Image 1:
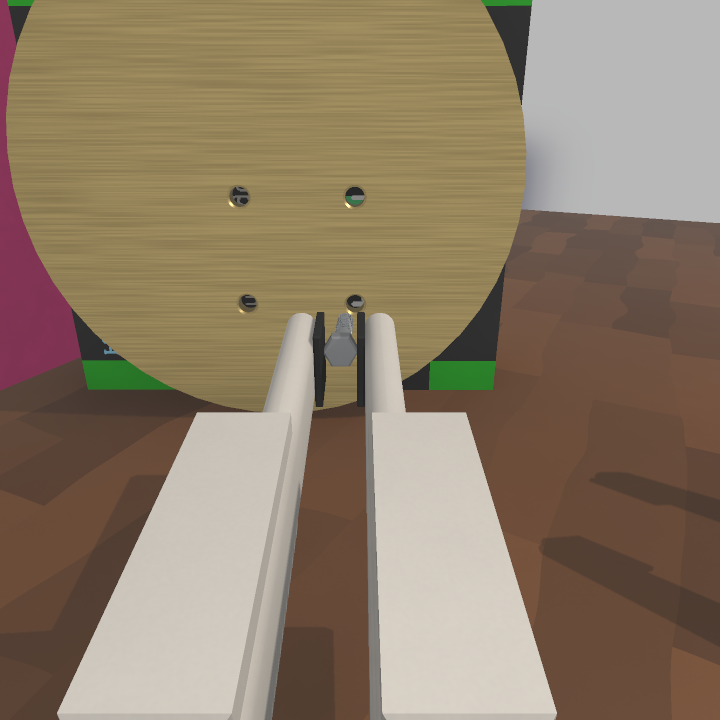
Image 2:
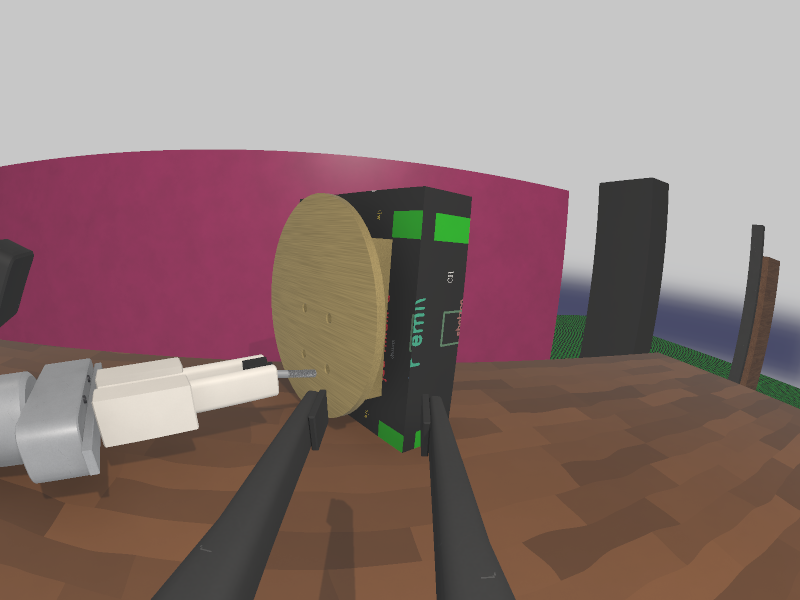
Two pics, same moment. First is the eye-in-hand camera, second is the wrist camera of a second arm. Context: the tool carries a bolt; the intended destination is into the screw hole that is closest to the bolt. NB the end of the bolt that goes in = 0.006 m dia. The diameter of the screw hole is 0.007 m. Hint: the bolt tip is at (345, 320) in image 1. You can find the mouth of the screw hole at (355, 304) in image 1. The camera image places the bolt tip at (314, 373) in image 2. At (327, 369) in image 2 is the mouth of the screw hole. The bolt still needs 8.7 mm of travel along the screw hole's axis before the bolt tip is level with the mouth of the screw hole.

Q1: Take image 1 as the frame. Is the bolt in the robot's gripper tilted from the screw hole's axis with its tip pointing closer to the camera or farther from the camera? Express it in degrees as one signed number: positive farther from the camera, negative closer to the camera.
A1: 7.3

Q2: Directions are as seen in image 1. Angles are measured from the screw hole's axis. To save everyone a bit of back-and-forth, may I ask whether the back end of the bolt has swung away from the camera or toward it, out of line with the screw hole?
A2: Toward

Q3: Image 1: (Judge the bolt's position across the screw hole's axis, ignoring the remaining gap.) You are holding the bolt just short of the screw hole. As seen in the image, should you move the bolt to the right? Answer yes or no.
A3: Yes

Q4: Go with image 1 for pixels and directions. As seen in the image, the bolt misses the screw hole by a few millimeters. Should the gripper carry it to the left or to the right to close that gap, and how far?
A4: To the right, 3 mm

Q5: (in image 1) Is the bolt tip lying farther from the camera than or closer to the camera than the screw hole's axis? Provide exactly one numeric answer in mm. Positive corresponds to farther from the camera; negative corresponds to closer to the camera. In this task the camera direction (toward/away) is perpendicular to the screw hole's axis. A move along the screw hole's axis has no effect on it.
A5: 4

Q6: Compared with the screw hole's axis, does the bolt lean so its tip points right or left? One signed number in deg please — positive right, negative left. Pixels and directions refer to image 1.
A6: 0.8

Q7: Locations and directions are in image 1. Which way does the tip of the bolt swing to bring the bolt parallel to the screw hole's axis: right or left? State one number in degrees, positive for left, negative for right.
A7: 0.8
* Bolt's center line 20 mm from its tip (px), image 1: (343, 332)
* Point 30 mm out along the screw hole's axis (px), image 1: (354, 332)
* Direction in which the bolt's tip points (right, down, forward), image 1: [0.01, -0.28, 0.96]
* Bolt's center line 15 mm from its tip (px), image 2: (297, 373)
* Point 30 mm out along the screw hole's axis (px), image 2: (291, 374)
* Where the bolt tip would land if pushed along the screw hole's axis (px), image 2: (324, 371)
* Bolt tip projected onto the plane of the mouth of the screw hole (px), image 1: (346, 312)

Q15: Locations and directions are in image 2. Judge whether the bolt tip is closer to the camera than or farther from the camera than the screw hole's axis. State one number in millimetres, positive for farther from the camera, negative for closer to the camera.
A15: 5

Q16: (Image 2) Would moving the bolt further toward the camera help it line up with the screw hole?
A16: Yes
